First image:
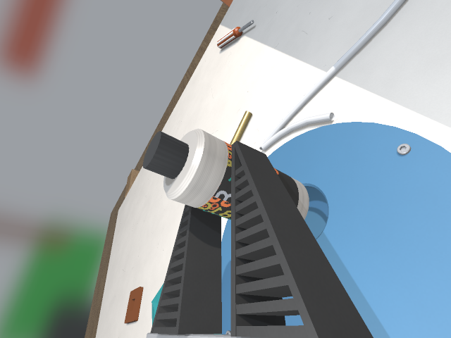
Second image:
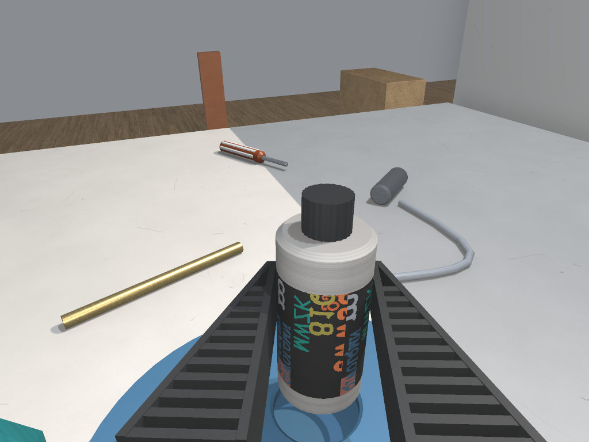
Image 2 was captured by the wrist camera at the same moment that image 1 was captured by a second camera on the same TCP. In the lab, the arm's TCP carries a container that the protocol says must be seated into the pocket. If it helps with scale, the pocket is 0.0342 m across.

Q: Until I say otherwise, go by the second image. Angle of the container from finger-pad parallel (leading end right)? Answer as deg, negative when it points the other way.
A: -3
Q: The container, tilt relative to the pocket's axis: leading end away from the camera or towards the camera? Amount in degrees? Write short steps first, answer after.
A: If it were straight, the container would be seen about 40° from end-on
It's seen about 41° from end-on
Its back end leans 41 - 40 = 1° away from the camera, so its leading end points towards the camera
Final answer: towards, 1 degree
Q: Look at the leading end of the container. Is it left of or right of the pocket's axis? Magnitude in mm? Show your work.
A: Leading end at (319, 381), pocket at (316, 402)
Gap along the axis ≈ 12.1 mm
Pushed straight in, it lands at (318, 402)
Its miss has a component of 2.6 px right
Scale that way ≈ 2.53 px/mm
Offset = 2.6 / 2.53 = 1.0 mm
Final answer: right, 1.0 mm
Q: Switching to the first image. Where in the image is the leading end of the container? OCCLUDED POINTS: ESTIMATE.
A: (286, 207)
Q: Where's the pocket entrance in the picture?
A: (299, 213)
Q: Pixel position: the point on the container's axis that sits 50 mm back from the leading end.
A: (211, 175)
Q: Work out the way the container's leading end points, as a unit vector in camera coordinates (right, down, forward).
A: [0.79, 0.37, 0.49]
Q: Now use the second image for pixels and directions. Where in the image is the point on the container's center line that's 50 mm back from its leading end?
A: (324, 272)
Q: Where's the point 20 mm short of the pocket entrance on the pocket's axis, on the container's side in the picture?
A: (316, 366)
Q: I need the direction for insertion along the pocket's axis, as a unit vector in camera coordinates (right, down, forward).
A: [0.02, 0.88, 0.47]
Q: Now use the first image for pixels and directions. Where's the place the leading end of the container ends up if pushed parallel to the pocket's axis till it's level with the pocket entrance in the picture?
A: (301, 213)
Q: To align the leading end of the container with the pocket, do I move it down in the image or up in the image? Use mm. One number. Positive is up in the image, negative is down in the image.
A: -0.5
